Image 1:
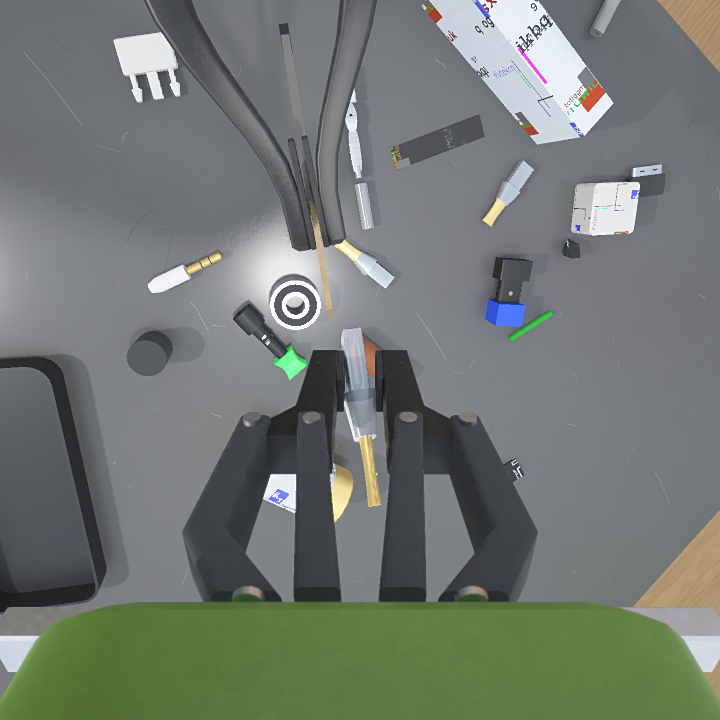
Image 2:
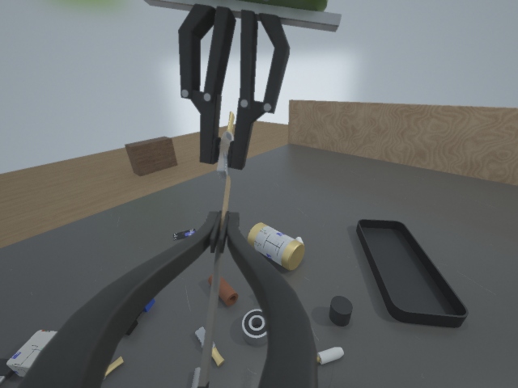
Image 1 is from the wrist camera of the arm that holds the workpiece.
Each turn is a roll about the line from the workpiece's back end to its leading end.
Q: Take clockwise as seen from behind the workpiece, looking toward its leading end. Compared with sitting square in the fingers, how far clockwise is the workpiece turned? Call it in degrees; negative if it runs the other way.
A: 5
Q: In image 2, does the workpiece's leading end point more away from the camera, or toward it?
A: Toward
